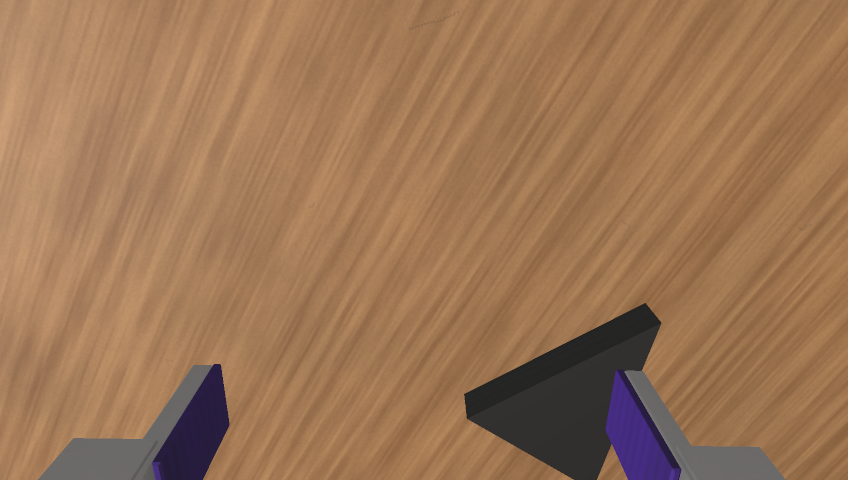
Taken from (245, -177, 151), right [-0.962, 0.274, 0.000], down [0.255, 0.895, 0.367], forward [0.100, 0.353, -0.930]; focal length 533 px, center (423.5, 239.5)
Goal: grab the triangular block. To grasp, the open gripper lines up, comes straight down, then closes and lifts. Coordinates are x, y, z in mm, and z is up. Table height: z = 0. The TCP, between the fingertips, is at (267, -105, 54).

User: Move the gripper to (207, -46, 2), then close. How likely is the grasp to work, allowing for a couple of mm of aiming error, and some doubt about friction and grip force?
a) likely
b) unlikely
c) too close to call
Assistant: b

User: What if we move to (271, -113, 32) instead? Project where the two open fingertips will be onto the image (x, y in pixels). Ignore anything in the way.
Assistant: (226, 317) and (559, 321)

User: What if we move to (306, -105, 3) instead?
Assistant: (167, 320) and (436, 324)

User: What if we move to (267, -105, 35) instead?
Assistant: (251, 347) and (586, 352)

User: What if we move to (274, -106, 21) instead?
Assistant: (241, 323) and (546, 327)
